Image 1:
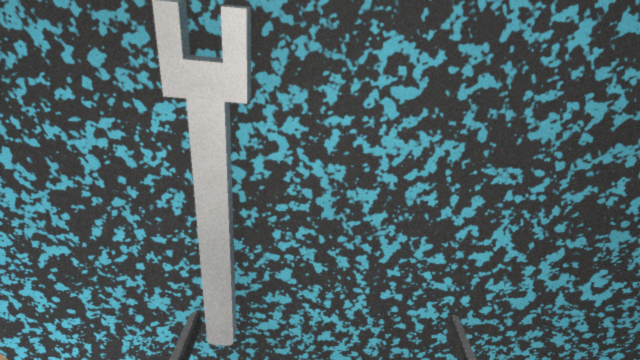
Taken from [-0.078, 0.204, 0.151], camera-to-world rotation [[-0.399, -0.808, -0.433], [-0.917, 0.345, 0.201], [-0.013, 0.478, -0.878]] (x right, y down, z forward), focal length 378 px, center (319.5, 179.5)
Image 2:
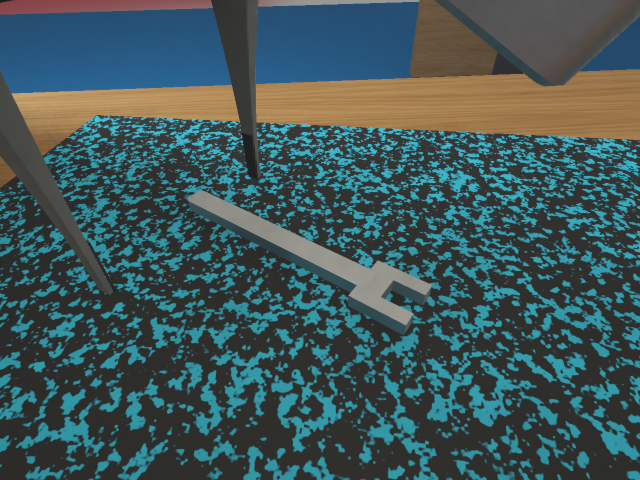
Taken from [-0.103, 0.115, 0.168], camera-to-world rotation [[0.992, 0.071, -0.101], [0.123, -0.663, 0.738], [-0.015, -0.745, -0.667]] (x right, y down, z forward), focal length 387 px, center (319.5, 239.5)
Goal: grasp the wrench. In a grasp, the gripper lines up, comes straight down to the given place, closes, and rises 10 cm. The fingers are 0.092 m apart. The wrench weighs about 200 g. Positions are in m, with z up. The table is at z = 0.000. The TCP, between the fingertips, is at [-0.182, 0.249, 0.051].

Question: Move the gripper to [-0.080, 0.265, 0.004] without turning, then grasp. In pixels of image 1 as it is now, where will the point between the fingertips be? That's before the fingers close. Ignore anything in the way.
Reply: [178, 52]

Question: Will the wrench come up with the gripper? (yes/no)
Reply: yes

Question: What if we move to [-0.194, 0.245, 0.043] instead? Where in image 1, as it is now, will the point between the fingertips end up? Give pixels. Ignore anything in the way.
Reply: [345, 317]

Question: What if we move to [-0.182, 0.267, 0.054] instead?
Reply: [281, 338]

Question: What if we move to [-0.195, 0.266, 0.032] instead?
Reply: [300, 312]

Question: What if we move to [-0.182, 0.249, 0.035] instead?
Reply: [323, 287]

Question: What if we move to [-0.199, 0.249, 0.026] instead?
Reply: [338, 298]

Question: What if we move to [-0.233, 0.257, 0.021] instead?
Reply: [349, 341]

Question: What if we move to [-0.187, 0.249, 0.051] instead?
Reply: [327, 325]
